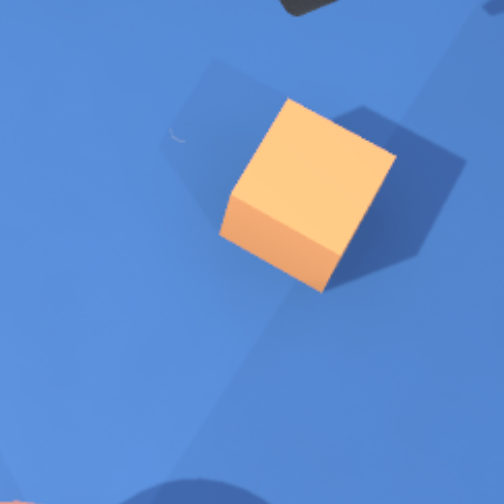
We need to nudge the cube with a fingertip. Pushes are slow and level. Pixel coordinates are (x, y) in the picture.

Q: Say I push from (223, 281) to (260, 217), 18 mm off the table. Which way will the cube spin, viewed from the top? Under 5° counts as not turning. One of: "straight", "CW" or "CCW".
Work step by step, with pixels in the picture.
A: In the picture, it goes mostly up.
The center of mass is at (305, 196). Projected to the push's height, it's at (303, 201).
The push's line passes left of the center of mass.
Pushing up, left of the center of mass, turns it clockwise.
Answer: CW
